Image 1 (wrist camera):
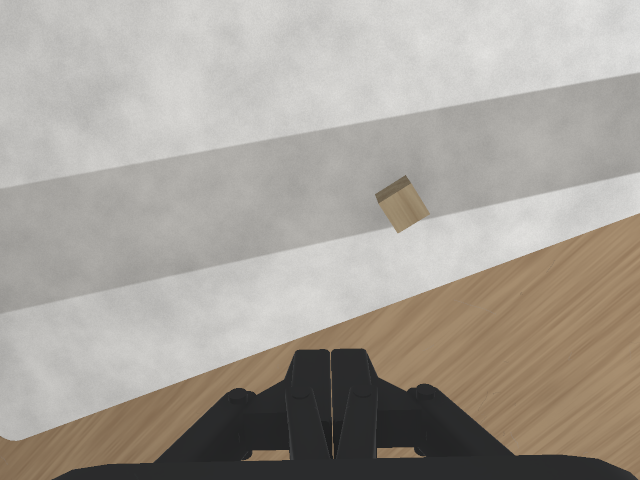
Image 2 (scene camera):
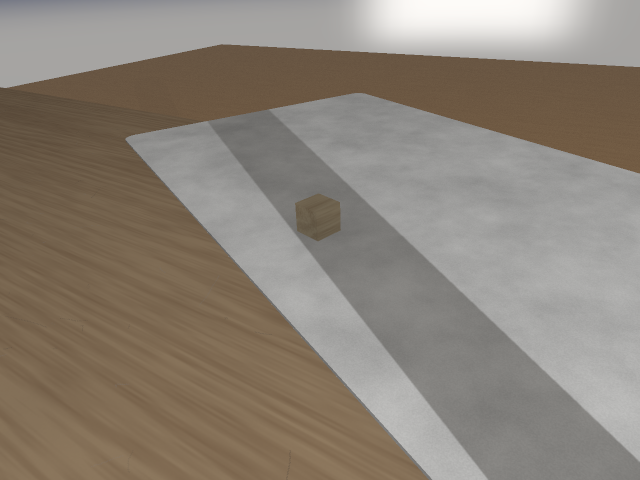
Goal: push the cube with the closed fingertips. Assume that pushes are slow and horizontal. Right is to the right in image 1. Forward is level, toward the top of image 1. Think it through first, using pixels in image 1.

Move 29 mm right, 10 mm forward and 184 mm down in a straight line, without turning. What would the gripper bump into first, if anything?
Path of the gripper's tip: (330, 369) to (373, 186)
Height above the table: 197 mm to 13 mm
After 177 mm, a finger hits the cube at (387, 200).
Answer: The cube
